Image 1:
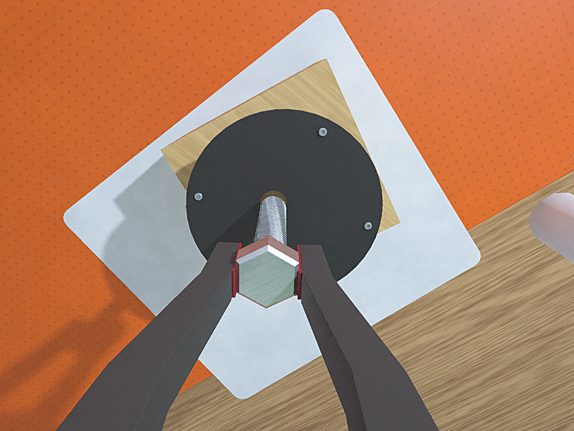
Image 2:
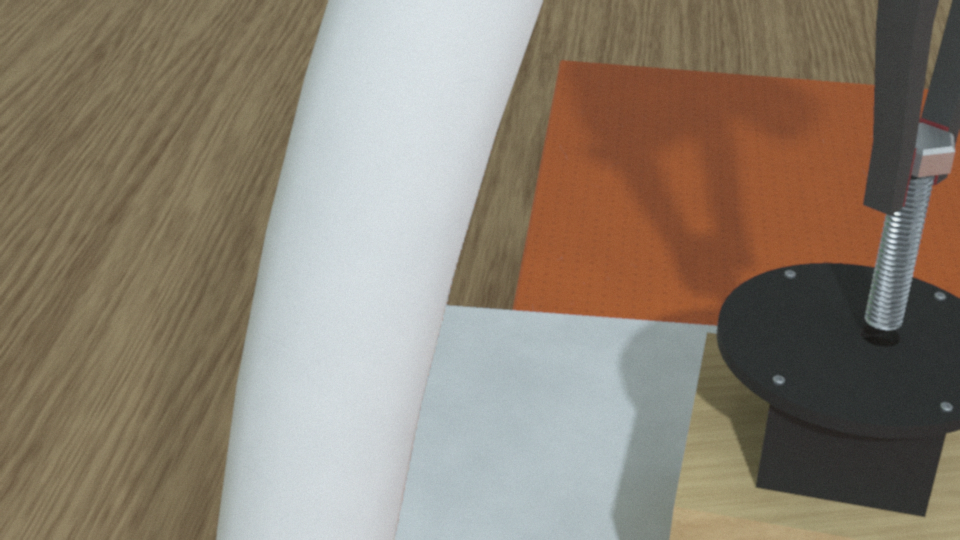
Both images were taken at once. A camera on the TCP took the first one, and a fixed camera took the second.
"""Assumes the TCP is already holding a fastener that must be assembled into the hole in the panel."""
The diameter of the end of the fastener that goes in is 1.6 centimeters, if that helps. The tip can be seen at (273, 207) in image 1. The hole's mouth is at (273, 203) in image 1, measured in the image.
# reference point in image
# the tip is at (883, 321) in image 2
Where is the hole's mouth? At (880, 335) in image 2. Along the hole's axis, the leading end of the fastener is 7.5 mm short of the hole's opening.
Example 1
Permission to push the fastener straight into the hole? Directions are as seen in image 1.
Yes. It's lined up and straight, so slide it straight in.
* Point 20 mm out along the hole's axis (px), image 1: (272, 214)
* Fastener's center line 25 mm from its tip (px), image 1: (271, 222)
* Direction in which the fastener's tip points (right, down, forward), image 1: [0.00, -0.34, 0.94]
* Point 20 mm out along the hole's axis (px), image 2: (888, 296)
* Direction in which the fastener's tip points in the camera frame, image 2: [-0.03, 0.85, 0.52]
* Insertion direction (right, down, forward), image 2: [-0.03, 0.85, 0.53]
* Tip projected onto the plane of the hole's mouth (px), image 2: (880, 335)
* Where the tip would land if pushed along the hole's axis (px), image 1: (273, 204)
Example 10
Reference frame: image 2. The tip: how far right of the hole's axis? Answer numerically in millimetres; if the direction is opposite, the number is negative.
-0.2
